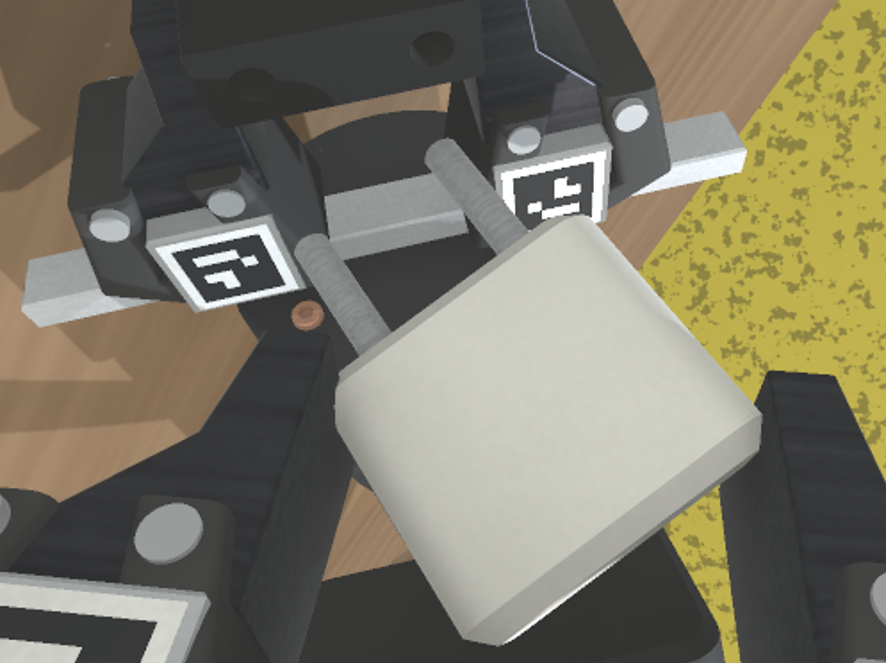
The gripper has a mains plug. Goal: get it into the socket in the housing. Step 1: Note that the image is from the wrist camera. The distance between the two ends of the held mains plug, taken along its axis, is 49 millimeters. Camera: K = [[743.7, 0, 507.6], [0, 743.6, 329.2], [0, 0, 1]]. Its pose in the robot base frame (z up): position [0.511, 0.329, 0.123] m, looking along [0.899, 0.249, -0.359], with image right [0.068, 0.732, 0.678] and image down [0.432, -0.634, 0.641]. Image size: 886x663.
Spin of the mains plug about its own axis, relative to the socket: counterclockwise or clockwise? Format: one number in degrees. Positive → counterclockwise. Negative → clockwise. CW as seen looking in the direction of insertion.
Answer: 11.4
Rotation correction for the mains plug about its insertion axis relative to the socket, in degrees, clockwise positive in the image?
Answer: +11.4
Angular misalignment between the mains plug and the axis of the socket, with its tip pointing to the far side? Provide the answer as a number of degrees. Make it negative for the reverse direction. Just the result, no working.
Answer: 3.5
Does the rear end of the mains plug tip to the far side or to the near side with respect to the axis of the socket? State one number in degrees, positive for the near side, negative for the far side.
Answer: 3.5
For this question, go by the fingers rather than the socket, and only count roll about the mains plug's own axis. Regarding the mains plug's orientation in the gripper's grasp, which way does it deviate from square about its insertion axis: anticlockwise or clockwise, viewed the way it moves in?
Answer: Anticlockwise
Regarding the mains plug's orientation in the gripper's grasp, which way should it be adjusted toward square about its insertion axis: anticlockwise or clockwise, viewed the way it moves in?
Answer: Clockwise
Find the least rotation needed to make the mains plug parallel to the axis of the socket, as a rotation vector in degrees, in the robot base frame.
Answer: [20, 1, 0]
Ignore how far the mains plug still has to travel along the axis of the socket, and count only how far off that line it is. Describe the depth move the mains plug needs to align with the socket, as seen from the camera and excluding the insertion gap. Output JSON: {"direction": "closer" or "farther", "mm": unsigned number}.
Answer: {"direction": "closer", "mm": 14.6}
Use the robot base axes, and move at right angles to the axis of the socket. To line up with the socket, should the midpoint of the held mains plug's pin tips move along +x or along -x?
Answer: -x
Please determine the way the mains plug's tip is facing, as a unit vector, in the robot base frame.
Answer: [-0.03, 0.15, -0.99]
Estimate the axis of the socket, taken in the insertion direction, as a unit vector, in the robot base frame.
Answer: [-0.05, 0.49, -0.87]
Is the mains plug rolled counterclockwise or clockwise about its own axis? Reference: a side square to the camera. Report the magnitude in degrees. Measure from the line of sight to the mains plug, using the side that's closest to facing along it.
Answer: Counterclockwise, 0.8°
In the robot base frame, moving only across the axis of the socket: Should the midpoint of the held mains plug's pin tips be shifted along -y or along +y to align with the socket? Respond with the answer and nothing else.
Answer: +y
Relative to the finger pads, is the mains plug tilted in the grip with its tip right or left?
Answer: Left
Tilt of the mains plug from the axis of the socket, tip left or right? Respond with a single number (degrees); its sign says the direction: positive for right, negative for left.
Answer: -20.3
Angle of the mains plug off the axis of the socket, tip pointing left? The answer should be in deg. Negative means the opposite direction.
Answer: 20.3
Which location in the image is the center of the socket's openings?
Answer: (343, 67)
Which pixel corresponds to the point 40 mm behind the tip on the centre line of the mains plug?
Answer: (572, 469)
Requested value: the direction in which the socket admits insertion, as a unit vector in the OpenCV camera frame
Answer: [-0.24, -0.89, 0.39]
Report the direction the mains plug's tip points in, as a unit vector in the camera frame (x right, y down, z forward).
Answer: [-0.56, -0.74, 0.37]
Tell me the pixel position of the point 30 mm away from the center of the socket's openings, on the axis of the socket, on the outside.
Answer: (394, 321)
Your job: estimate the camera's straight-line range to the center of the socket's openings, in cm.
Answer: 8.4 cm
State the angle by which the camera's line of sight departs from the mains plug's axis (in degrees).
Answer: 54.5°
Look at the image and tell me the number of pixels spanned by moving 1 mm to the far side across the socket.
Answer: 7.1
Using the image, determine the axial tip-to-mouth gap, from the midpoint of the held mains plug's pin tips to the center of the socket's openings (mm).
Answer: 6.5 mm
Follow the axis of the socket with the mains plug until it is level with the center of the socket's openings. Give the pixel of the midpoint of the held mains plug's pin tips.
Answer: (365, 153)
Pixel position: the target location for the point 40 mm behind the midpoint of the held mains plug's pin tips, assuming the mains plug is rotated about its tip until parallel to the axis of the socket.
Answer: (441, 530)
